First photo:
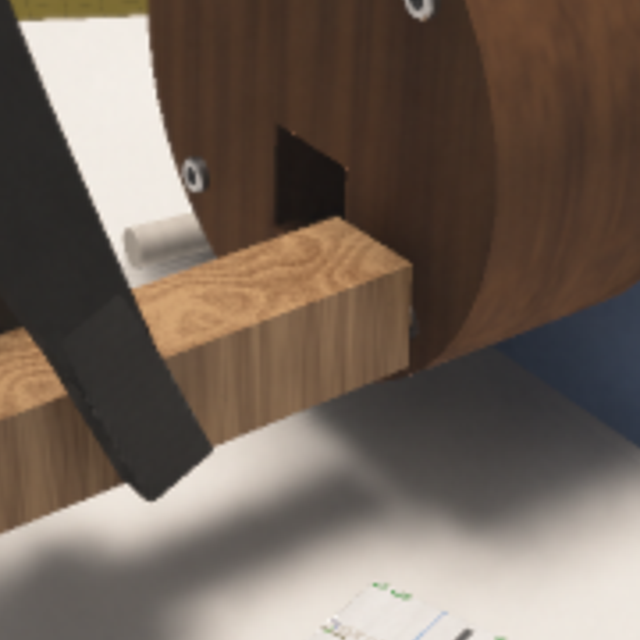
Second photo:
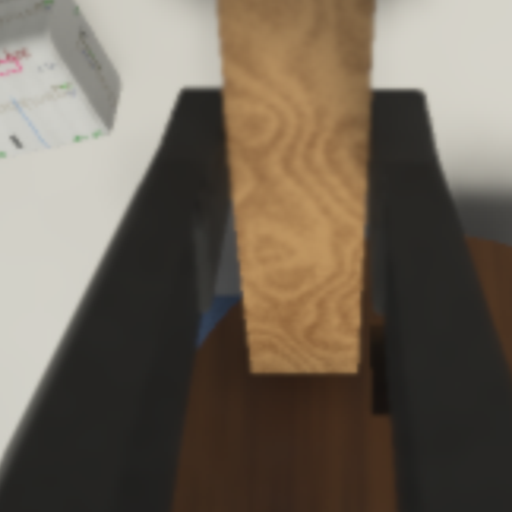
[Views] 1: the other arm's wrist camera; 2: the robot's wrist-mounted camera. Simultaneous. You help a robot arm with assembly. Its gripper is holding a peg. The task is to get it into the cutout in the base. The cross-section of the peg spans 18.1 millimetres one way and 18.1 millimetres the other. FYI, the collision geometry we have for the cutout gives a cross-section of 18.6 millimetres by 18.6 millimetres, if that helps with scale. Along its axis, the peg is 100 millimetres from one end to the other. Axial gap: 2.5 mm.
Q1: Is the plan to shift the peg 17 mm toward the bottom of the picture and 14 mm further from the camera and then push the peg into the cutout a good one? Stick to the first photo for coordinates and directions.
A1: No. That move goes the wrong way. Move the peg 17 mm toward the top of the picture and 14 mm further from the camera. Then guide it straight in.
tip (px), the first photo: (372, 291)
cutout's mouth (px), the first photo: (308, 198)
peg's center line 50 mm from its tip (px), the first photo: (93, 398)
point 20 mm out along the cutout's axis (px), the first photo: (202, 230)
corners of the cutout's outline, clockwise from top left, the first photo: (276, 125), (344, 169), (339, 273), (273, 226)
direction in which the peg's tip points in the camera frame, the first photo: [0.76, -0.27, 0.59]
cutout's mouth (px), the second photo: (423, 368)
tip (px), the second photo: (305, 328)
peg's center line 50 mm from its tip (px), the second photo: (300, 134)
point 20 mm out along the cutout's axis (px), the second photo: (435, 306)
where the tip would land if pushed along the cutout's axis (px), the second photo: (305, 336)
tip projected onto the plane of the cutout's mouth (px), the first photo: (385, 287)
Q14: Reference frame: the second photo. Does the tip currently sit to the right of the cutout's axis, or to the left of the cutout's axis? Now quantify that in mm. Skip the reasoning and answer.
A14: left, 21 mm
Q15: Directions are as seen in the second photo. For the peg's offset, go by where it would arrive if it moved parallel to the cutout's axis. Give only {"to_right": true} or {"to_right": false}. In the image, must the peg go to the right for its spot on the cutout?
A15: {"to_right": true}
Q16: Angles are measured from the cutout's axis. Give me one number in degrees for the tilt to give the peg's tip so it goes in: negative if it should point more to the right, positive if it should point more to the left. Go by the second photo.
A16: +1.6°
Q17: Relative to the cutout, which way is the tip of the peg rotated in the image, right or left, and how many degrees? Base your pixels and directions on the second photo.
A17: Right, 1.6 degrees
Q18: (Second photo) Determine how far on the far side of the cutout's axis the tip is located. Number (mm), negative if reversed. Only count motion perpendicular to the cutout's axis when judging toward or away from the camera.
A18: 4
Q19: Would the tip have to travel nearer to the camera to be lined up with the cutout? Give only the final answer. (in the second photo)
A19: yes
